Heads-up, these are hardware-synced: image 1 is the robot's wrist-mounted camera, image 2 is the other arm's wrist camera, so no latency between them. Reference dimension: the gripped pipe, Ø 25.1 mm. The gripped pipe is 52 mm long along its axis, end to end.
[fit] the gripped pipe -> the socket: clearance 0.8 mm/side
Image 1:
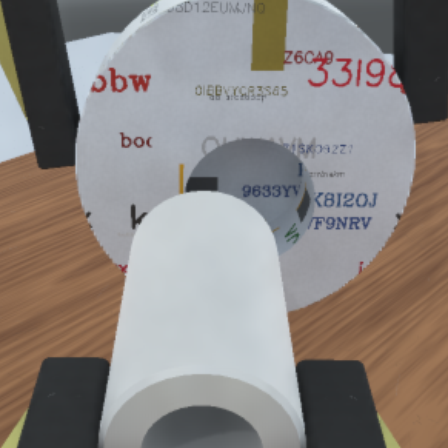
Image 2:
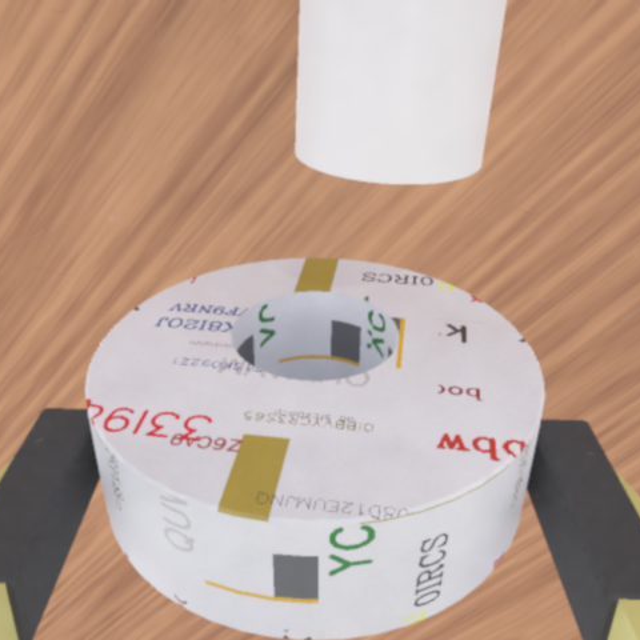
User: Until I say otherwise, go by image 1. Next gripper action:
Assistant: Swing the gripped pipe's back end 2° right and 3° towards the camera, pivoting on its leading end. Move the gripped pipe 1.0 cm right and 0.2 cm away from the camera. Then push it straight in.
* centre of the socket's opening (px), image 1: (249, 203)
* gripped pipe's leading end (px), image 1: (203, 259)
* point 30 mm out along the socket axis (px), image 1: (261, 263)
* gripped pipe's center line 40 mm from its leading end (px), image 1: (202, 397)
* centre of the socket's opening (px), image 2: (314, 332)
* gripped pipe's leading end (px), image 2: (387, 155)
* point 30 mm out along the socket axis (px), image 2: (316, 147)
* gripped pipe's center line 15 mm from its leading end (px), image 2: (398, 37)
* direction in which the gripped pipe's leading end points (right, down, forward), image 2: [-0.04, 0.87, 0.49]
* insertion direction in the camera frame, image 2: [0.00, 0.84, 0.54]
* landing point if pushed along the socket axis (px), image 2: (376, 338)
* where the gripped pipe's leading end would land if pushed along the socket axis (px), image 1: (200, 200)
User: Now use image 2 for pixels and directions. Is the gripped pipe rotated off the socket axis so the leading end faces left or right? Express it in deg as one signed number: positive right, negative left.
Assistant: -2
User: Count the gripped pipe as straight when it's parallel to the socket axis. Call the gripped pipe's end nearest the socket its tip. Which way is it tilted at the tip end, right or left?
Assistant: left
